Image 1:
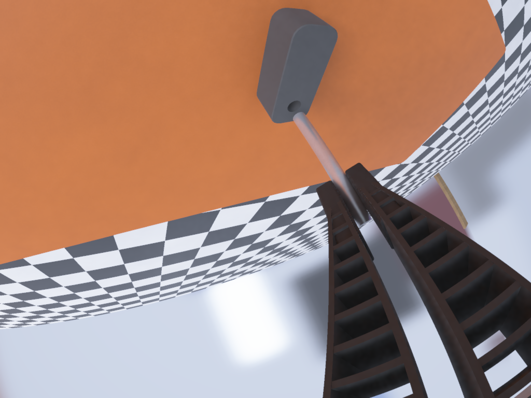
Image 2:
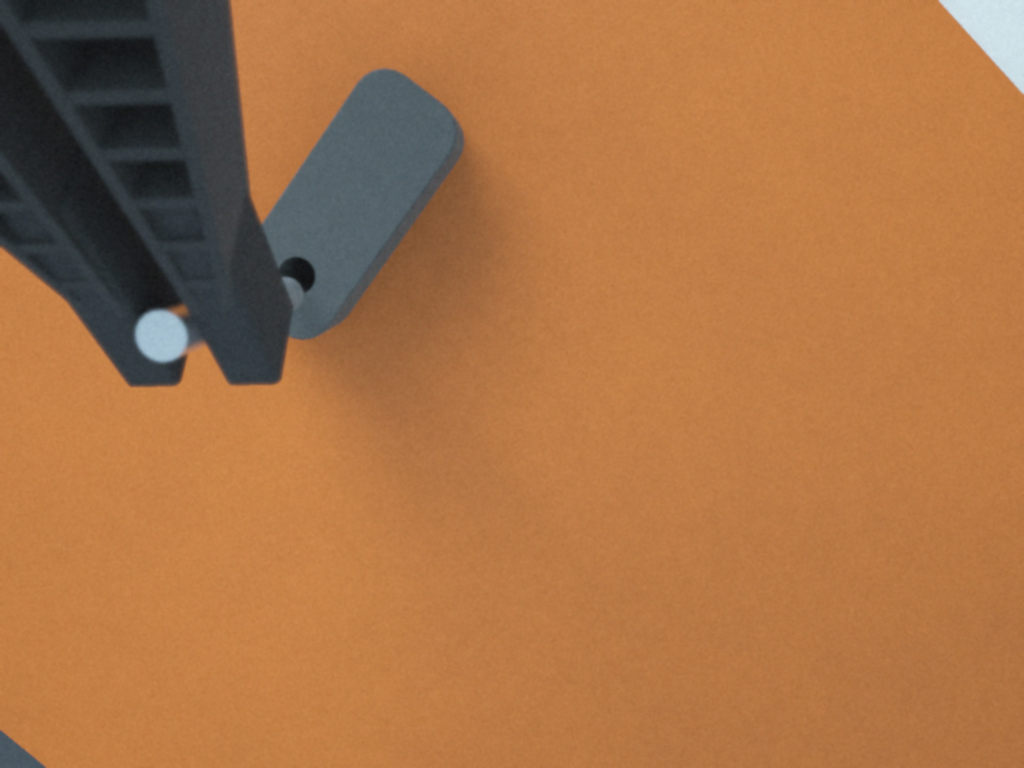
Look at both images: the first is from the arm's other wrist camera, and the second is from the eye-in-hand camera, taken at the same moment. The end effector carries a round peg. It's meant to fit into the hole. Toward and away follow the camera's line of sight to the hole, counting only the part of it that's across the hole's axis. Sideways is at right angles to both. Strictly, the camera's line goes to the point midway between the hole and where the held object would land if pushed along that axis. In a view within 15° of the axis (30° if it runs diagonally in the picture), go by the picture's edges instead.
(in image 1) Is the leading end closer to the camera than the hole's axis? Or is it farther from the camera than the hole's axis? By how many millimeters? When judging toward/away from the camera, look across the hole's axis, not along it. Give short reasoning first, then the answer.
Image 1: leading end at [298, 116], hole at [294, 106]
Image 2: leading end at [286, 294], hole at [296, 275]
Let g be the gap along the axis, d the offset away from image 1's camera, and s the offset to the right in image 1
s ≈ -1.2 mm
In image 1 it looks 5.6 mm out along the axis: 0.79 g + 0.61 d = 5.6
In image 2 it looks 3.0 mm across the axis (down is positive): 0.98 d + 0.2 s = 3.0
Solving: g = 4.5 mm, d = 3.3 mm
Answer: Farther, 3.3 mm
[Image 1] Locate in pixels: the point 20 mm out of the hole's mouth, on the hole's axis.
[314, 134]
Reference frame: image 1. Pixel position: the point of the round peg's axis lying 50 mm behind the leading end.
[352, 201]
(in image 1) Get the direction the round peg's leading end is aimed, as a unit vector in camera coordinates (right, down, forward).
[-0.40, -0.84, 0.37]
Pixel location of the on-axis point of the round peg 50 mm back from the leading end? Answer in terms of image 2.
[192, 325]
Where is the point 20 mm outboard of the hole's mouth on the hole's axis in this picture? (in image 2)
[268, 283]
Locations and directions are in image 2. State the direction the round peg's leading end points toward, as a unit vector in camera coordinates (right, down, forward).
[0.02, -0.18, 0.98]
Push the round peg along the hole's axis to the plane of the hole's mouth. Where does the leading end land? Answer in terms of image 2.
[292, 292]
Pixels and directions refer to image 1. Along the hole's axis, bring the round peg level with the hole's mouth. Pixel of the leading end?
[294, 110]
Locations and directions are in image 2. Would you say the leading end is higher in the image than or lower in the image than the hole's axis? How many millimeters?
Lower, 2.9 mm
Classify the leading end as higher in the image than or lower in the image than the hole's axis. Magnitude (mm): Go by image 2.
Lower, 2.9 mm
